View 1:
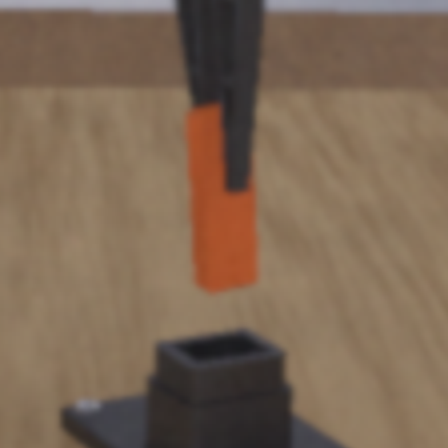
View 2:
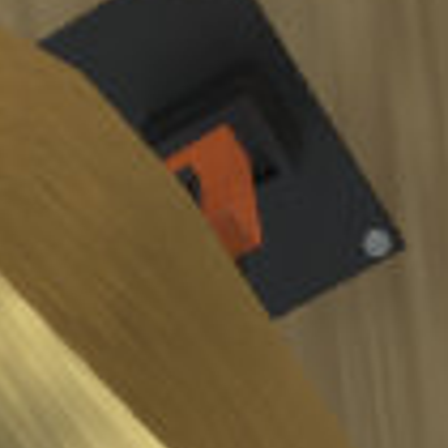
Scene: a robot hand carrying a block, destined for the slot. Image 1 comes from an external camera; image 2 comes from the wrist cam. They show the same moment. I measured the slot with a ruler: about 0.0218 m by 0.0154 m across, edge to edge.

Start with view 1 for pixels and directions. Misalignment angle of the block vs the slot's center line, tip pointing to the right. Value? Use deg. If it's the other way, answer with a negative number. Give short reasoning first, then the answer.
Tip at x=226, y=286
30 mm back along its center line: x=221, y=172
If it were straight, that would be at x=230, y=171
The difference has a component of 8.5 px to the left
At about 4.01 px/mm, that's 8.5 / 4.01 = 2.1 mm
Its back end leans asin(2.1 / 30) = 4° that way, so its tip points to the right
=> 4
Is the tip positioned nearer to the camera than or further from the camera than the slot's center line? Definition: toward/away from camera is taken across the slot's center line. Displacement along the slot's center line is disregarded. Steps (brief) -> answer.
View 1: tip at x=226, y=286, slot at x=220, y=347
View 2: tip at x=205, y=159, slot at x=217, y=168
Let g be the gap along the axis, d the offset away from view 1's camera, and s the offset to the right in view 1
s ≈ 1.0 mm
In view 1 it looks 15.5 mm out along the axis: 0.94 g + 0.34 d = 15.5
In view 2 it looks -1.4 mm out along the axis: 0.31 g + 0.93 d + 0.19 s = -1.4
Solving: g = 19.5 mm, d = -8.2 mm
=> Nearer
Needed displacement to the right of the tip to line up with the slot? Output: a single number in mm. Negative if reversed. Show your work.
Tip at x=226, y=286, slot at x=220, y=347
Gap along the axis ≈ 19.4 mm
Pushed straight in, it lands at x=224, y=358
Its miss has a component of 4.1 px to the right
Scale that way ≈ 3.9 px/mm
Offset = 4.1 / 3.9 = 1.1 mm
=> -1.1
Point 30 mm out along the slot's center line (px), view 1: x=223, y=236
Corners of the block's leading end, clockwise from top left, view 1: x=199, y=287, x=241, y=278, x=254, y=284, x=211, y=294
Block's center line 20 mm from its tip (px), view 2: x=205, y=191
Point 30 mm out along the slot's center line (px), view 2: x=208, y=218
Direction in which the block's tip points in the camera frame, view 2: [0.00, -0.17, 0.99]
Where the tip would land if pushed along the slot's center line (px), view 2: x=211, y=131
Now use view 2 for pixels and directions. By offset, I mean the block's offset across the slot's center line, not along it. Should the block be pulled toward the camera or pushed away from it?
pushed
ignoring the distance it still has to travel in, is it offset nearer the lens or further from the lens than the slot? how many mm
nearer the lens, 7.7 mm
